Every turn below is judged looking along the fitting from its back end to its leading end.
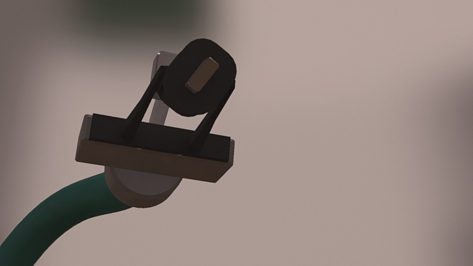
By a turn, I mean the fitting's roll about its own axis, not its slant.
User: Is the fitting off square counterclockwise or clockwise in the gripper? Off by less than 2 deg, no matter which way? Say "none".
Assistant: counterclockwise

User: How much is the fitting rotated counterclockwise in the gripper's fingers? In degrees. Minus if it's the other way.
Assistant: +29
